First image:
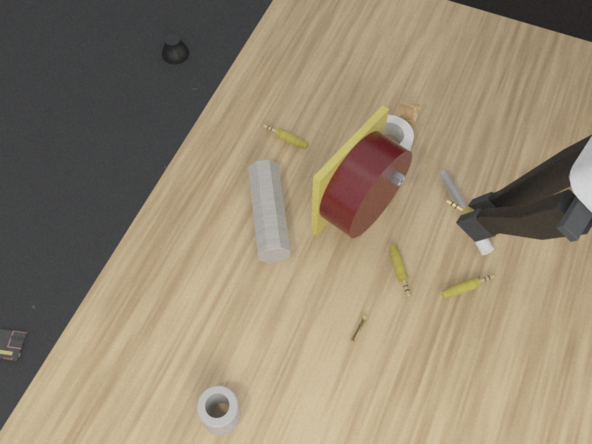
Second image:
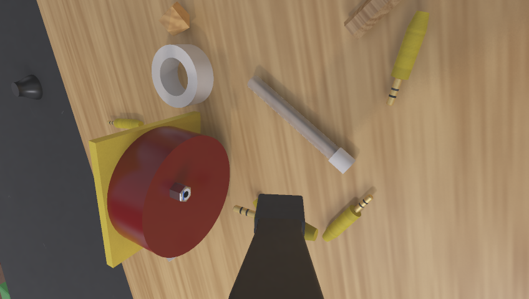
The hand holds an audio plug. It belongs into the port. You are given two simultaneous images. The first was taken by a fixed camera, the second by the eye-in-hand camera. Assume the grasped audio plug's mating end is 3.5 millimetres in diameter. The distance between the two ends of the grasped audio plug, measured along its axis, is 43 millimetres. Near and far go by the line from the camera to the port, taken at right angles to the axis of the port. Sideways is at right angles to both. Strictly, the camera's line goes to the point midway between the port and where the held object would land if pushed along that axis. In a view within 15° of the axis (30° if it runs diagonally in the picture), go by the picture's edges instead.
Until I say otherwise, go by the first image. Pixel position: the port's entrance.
[401, 181]

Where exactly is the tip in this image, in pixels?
[446, 200]

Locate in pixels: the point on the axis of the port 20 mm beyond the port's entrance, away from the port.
[424, 196]

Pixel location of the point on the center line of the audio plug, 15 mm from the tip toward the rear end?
[464, 211]

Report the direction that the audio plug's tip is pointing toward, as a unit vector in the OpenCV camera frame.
[-0.80, -0.52, 0.30]

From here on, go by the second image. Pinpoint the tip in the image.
[234, 208]

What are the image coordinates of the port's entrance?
[186, 194]

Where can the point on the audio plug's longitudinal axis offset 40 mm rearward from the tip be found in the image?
[308, 232]

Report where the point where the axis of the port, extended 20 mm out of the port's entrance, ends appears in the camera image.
[214, 205]

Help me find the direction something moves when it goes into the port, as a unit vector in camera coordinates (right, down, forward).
[-0.86, -0.24, 0.45]

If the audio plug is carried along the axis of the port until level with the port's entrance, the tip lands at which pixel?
[182, 187]

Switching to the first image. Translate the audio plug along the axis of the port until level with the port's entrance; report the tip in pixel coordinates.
[406, 174]

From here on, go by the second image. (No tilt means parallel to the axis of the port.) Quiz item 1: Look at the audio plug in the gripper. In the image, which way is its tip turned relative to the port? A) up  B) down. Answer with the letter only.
B

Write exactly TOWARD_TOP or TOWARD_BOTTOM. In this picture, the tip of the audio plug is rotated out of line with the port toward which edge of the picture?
TOWARD_BOTTOM

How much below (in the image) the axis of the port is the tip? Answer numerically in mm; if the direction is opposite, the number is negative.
-3

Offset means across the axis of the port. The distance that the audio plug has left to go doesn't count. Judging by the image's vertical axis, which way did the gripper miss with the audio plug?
Up

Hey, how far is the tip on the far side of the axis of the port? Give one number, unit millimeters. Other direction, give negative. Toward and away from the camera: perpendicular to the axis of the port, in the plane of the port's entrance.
-5
